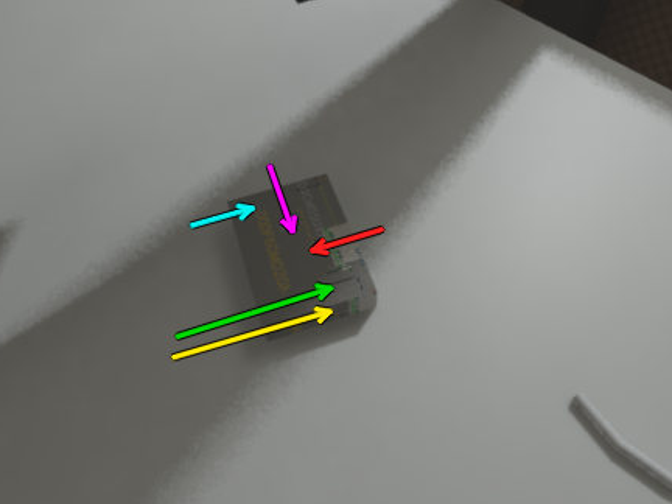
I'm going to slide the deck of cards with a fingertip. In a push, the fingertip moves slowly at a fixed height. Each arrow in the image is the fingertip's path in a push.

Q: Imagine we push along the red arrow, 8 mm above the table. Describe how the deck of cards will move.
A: It slides along with almost no turn.
